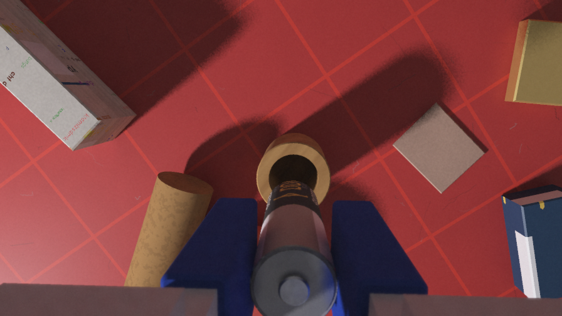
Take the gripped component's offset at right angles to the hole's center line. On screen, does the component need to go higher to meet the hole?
Yes

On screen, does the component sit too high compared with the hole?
No

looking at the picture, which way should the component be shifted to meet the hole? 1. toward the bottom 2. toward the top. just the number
2
